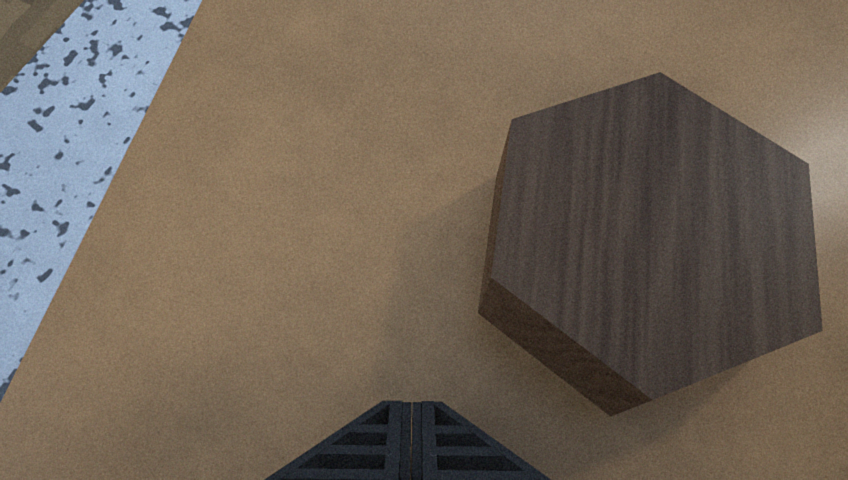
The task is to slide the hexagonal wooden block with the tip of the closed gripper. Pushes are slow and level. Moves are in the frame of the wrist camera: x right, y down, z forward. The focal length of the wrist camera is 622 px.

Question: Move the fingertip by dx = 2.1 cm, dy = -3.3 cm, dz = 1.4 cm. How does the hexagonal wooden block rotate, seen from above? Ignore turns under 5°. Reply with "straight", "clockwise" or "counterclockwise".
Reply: clockwise

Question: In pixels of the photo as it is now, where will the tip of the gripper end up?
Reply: (501, 272)

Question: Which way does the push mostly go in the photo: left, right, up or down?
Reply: up

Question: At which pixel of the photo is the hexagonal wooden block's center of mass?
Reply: (635, 241)

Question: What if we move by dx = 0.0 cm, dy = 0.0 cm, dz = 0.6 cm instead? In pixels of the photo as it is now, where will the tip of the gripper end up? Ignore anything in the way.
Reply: (412, 423)

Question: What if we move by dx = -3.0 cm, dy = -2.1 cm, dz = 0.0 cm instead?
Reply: (266, 331)

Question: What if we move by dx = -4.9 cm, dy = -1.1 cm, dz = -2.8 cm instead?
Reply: (112, 415)

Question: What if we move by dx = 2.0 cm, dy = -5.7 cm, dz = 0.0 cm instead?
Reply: (507, 160)
